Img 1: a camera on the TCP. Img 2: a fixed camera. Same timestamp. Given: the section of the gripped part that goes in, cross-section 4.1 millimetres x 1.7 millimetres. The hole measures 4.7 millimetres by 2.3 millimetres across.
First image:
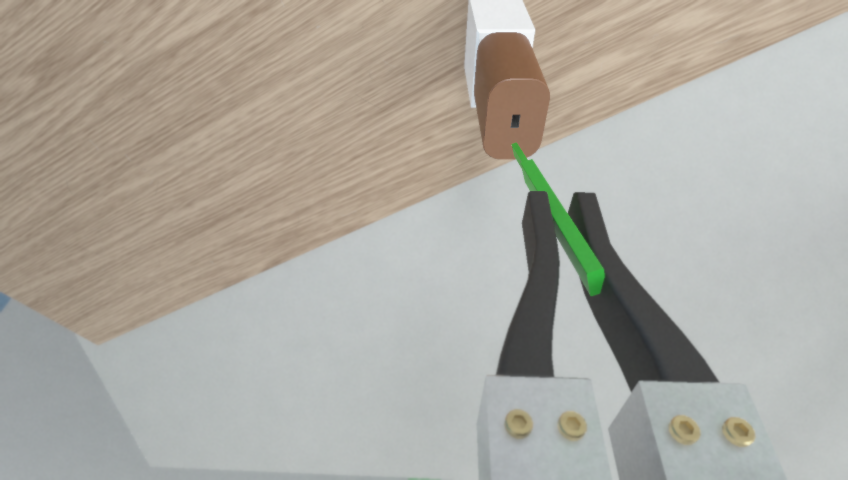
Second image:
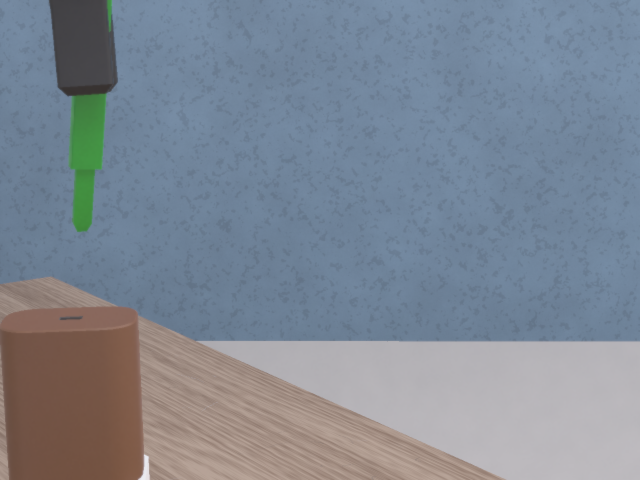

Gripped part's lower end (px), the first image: (513, 146)
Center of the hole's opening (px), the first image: (515, 121)
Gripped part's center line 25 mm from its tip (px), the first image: (540, 190)
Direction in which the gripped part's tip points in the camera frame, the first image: [-0.14, -0.60, 0.79]
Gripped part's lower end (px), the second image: (81, 231)
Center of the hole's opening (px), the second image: (70, 318)
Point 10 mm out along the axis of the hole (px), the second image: (68, 274)
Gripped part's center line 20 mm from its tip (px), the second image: (86, 144)
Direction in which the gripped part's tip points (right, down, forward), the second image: [-0.11, 0.95, 0.30]
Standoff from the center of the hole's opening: 1.9 cm
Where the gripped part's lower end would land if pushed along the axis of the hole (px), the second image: (85, 313)
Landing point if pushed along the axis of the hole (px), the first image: (505, 113)

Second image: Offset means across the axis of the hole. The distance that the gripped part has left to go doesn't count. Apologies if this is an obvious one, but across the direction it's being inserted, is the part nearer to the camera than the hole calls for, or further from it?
further

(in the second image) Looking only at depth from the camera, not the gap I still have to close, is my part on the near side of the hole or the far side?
It's on the far side.

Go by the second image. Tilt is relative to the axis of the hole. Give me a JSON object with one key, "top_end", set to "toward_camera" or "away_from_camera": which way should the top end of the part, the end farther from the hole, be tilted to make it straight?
{"top_end": "away_from_camera"}

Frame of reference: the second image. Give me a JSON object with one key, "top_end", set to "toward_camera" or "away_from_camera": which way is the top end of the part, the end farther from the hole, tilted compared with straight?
{"top_end": "toward_camera"}

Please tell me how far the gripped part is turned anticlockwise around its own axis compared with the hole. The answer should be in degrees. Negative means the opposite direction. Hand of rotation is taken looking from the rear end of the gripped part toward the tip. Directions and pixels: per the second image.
18.1

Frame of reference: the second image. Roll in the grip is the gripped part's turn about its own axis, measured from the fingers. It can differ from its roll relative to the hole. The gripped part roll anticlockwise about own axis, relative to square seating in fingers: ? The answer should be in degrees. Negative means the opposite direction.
18.9

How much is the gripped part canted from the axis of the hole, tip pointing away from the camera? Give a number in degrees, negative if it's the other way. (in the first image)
3.8

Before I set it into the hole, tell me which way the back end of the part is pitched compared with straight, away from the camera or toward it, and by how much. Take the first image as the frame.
Toward the camera by 3.8°
